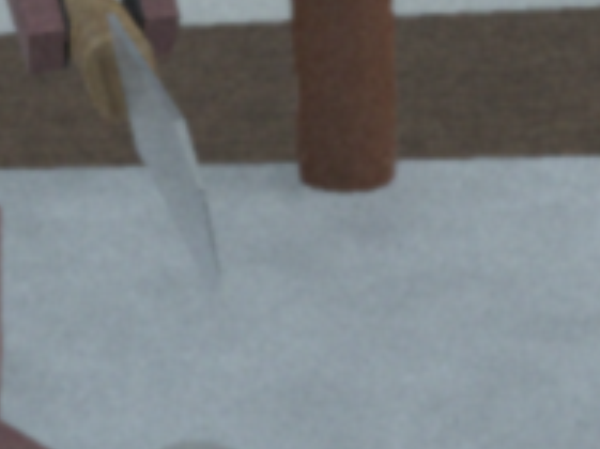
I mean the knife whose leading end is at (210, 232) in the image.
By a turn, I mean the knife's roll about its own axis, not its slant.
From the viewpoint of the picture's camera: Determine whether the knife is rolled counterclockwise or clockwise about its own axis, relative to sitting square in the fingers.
Counterclockwise
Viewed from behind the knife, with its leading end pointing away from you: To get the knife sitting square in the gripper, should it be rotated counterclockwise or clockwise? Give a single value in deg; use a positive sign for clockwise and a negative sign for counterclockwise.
-8.6
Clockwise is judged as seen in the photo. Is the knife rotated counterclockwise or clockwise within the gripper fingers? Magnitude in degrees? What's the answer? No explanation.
8.6 degrees counterclockwise
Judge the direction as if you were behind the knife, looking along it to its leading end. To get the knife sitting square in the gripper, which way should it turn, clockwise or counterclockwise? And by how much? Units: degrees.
8.6 degrees counterclockwise
